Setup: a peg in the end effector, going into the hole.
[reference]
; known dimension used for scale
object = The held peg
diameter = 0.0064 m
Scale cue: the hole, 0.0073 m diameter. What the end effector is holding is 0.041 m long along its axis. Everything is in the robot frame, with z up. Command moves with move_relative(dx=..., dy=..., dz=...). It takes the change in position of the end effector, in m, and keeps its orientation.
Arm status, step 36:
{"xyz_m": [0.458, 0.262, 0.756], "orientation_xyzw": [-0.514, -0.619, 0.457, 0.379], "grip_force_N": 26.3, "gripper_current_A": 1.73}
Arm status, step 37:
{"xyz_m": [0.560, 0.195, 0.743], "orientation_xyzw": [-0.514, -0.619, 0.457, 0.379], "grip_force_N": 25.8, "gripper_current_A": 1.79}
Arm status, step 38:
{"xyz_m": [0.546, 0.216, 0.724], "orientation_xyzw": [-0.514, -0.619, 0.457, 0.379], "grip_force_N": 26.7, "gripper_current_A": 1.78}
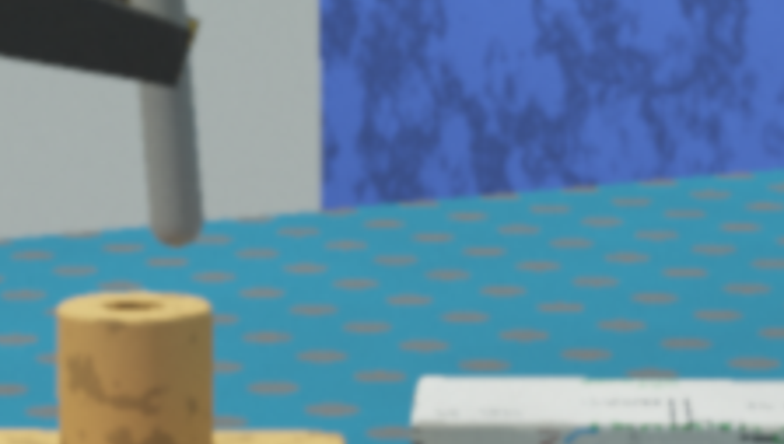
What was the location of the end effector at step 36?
[0.458, 0.262, 0.756]

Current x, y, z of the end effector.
[0.546, 0.216, 0.724]

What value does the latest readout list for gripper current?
1.78 A
